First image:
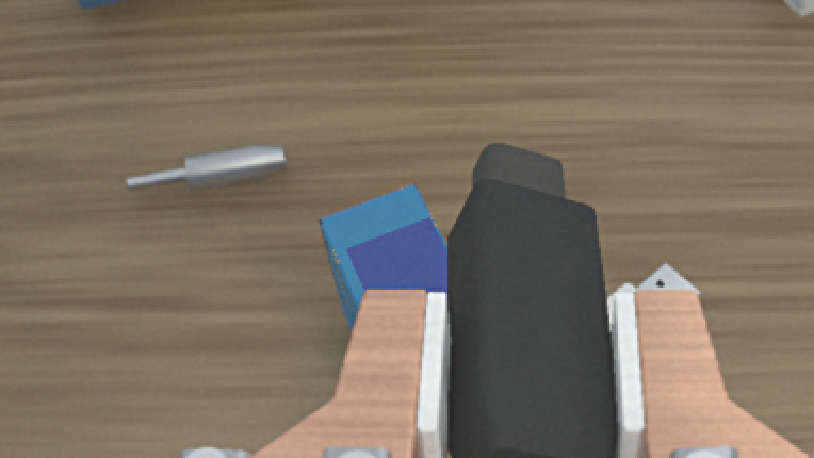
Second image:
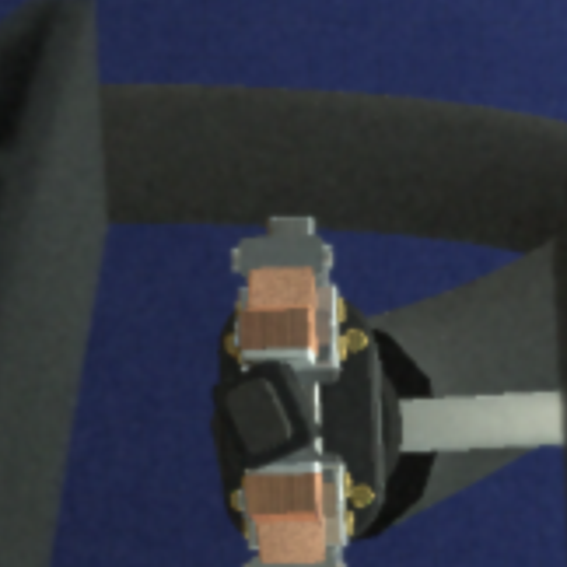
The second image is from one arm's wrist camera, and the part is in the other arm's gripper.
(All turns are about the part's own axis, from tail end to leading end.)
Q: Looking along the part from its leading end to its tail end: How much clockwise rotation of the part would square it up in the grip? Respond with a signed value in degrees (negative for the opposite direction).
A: 23

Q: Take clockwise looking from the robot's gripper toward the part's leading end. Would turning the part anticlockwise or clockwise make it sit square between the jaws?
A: anticlockwise

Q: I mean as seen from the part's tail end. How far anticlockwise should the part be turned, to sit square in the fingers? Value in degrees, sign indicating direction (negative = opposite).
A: 23

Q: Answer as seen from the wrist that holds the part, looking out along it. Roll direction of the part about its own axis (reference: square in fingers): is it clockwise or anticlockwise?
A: clockwise
